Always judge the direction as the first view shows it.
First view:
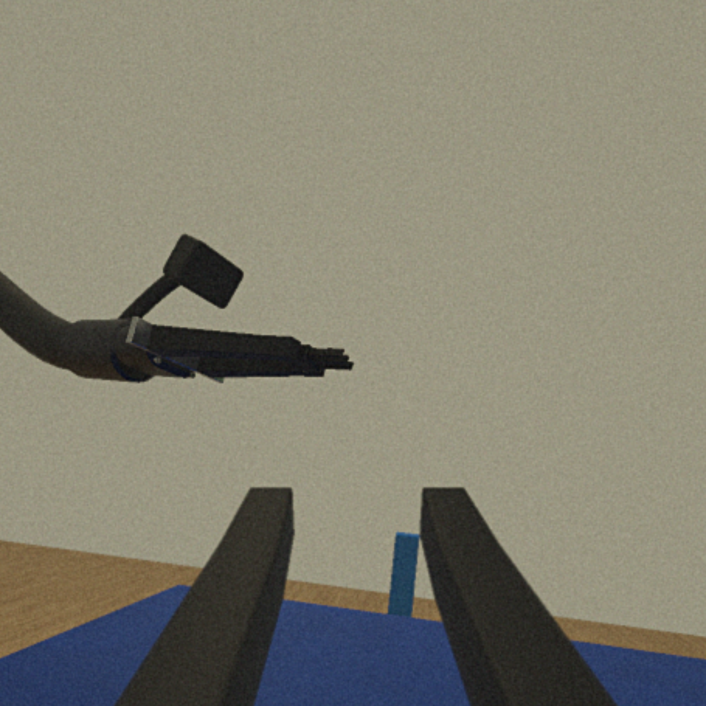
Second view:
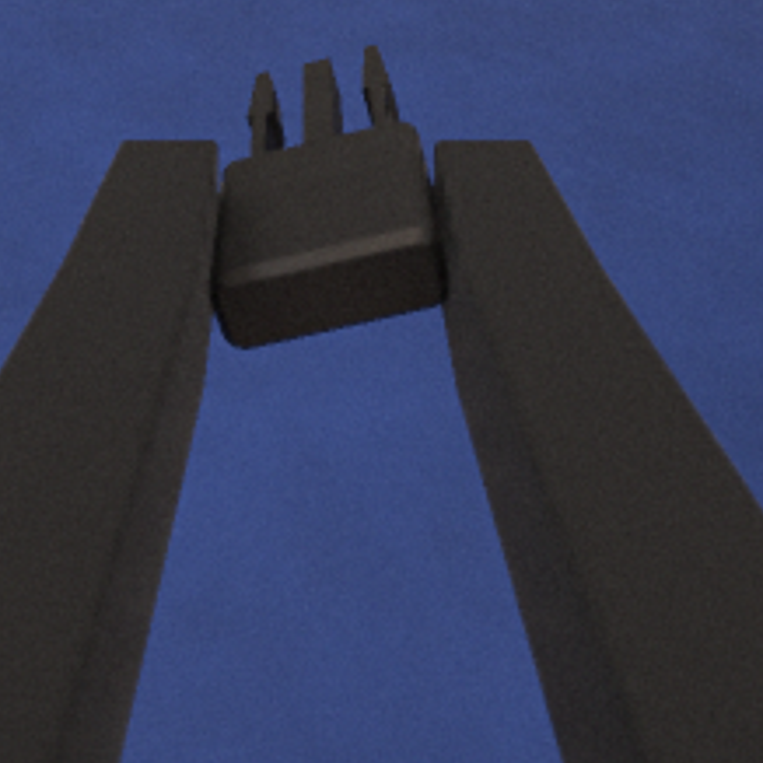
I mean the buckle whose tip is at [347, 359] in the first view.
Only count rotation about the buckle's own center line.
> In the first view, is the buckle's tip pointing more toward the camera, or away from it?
toward
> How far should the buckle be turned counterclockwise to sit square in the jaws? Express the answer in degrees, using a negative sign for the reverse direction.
15
